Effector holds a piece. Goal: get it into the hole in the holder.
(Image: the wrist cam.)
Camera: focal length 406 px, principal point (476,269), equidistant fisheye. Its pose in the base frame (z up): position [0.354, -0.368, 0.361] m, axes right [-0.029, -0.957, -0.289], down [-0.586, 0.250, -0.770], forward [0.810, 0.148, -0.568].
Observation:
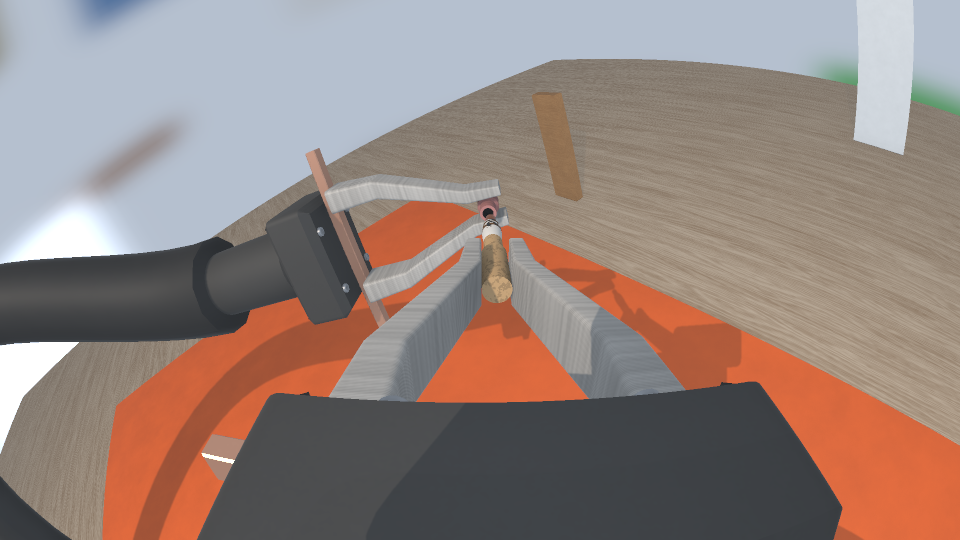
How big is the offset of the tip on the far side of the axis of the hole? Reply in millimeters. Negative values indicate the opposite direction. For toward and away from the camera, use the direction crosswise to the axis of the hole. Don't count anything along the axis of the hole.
-0.7
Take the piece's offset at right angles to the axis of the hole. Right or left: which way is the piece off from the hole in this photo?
It's off to the right.
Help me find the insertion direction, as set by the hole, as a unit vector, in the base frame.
[0.98, 0.00, -0.19]
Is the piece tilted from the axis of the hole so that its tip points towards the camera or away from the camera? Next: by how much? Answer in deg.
0 degrees
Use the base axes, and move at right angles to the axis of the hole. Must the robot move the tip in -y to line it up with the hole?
no
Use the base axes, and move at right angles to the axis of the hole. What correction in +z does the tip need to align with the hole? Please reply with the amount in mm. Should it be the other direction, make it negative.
-0.3
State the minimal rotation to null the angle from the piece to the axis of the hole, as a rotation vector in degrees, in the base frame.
[0, 1, -1]
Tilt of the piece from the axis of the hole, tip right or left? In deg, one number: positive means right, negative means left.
-1
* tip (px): (490,218)
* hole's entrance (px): (488,213)
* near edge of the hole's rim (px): (488,208)
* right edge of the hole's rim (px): (493,213)
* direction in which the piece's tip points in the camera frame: [0.00, -0.44, 0.90]
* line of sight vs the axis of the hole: 18 degrees
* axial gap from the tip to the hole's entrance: 10.5 mm
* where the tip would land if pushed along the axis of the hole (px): (490,212)
